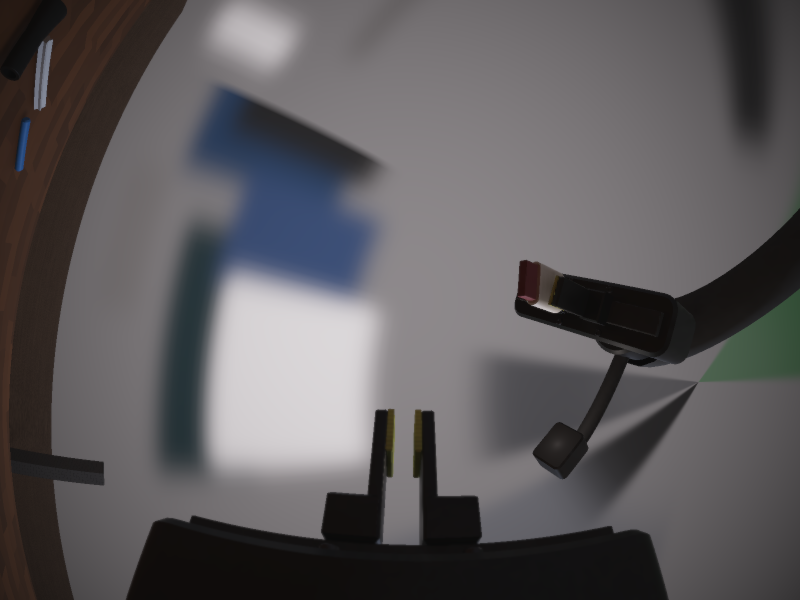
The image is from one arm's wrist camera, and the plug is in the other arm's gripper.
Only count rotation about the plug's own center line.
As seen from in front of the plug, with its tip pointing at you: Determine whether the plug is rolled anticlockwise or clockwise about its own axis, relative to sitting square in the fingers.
anticlockwise
